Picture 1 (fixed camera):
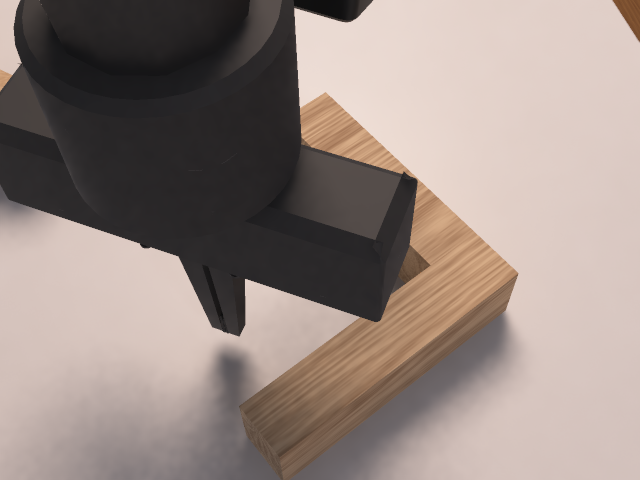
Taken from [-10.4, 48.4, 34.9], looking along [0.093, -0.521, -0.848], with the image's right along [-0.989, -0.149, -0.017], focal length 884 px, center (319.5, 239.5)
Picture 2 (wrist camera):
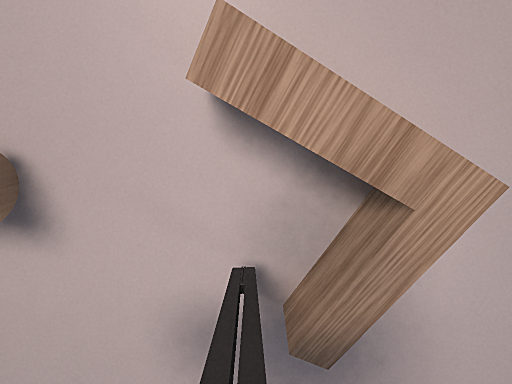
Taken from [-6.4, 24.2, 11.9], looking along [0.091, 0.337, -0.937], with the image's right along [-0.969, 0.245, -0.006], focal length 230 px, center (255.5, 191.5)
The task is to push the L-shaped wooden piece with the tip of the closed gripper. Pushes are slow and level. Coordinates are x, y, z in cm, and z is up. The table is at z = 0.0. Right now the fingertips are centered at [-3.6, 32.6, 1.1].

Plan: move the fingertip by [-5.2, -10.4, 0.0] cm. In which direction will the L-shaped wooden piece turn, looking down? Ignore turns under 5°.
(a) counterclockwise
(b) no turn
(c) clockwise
c

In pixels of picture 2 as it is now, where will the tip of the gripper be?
[302, 36]
